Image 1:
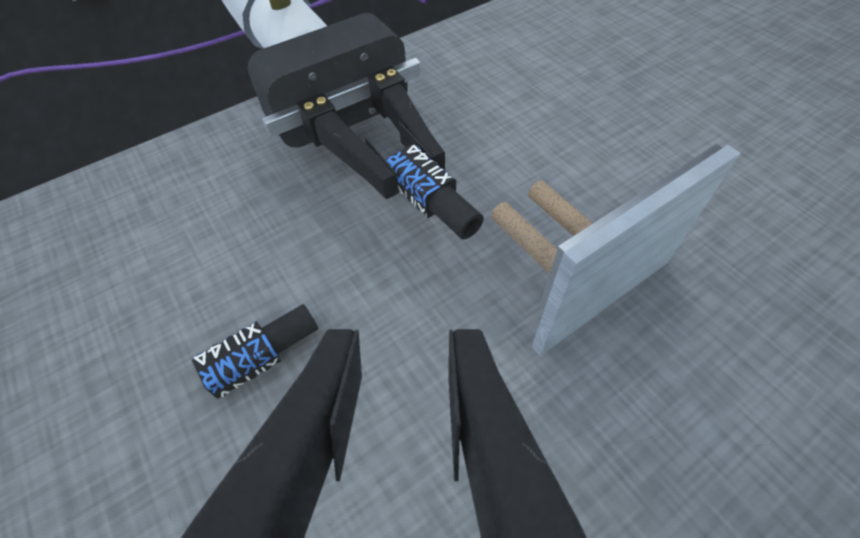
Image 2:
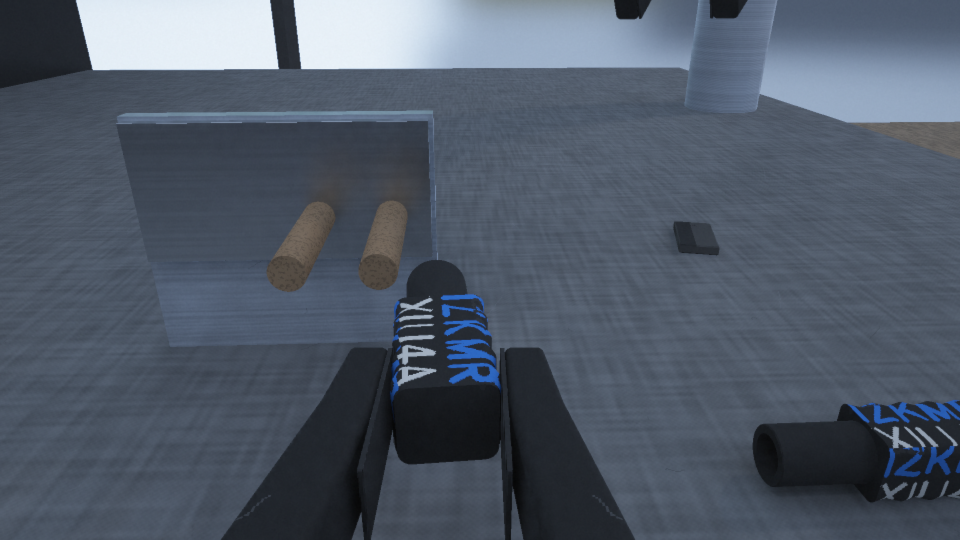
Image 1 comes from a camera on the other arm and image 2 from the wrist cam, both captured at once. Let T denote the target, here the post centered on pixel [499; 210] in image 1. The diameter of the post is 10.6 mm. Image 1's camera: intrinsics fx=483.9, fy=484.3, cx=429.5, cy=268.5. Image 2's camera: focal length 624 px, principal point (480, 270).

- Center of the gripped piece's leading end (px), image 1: (472, 227)
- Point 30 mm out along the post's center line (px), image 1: (462, 175)
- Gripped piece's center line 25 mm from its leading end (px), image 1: (440, 198)
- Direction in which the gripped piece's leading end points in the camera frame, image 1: [0.62, 0.64, -0.45]
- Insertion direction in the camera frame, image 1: [0.58, 0.67, -0.47]
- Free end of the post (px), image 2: (378, 272)
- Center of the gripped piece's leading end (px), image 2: (436, 286)
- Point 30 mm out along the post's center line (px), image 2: (364, 326)
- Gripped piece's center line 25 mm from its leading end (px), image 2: (440, 331)
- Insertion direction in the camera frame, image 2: [-0.05, -0.40, 0.91]
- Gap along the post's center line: 1.9 mm
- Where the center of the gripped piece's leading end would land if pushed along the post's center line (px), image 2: (436, 283)
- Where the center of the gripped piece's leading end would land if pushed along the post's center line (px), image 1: (474, 229)
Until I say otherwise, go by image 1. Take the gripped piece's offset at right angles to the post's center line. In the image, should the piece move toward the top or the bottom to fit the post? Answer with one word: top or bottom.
top
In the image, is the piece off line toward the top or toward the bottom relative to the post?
Toward the bottom
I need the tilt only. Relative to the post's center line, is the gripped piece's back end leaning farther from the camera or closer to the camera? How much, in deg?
1° closer
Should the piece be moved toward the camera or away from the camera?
away from the camera
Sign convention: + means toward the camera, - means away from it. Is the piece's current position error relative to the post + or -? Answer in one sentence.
The error is +.
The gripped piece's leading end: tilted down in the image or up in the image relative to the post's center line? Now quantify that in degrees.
3° up
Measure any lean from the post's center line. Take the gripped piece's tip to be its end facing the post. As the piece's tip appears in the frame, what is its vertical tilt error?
Tip tilted up
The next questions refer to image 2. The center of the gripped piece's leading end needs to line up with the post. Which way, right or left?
Left
